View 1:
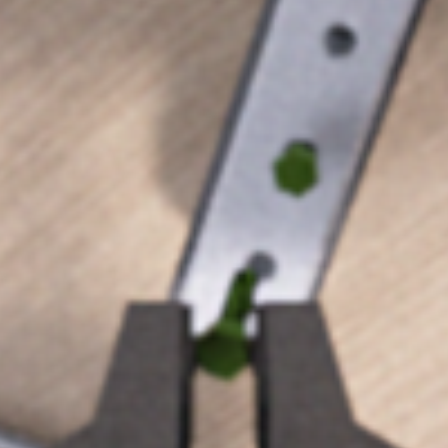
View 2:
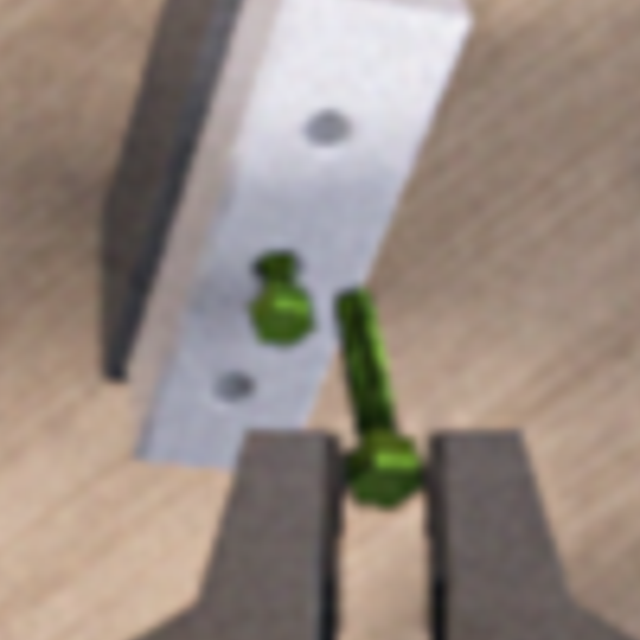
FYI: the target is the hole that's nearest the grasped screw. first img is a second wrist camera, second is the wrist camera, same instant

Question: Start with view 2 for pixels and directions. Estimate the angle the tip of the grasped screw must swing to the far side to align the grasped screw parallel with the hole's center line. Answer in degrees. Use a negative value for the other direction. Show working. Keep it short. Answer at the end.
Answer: If it were straight, the grasped screw would be seen about 45° from end-on
It's seen about 45° from end-on
Its rear end leans 45 - 45 = 0°
So: 0
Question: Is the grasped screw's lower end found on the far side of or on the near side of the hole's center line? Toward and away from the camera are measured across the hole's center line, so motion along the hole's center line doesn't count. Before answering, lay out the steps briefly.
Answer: View 2: tip at (352, 300), hole at (326, 132)
View 1: tip at (245, 279), hole at (261, 267)
Let g be the gap along the axis, d the offset away from view 2's camera, and s the offset to the right in view 2
s ≈ -0.5 mm
In view 2 it looks 15.2 mm out along the axis: 0.64 g + 0.77 d = 15.2
In view 1 it looks 2.2 mm out along the axis: 0.42 g - 0.85 d + 0.33 s = 2.2
Solving: g = 17.0 mm, d = 5.6 mm
So: far side
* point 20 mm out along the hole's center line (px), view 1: (243, 329)
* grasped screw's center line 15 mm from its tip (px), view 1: (229, 332)
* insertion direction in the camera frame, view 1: [0.15, -0.17, 0.97]
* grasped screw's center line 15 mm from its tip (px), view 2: (376, 430)
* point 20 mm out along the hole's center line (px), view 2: (354, 277)
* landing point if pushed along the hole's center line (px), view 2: (329, 177)
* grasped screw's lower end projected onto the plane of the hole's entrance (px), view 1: (260, 231)
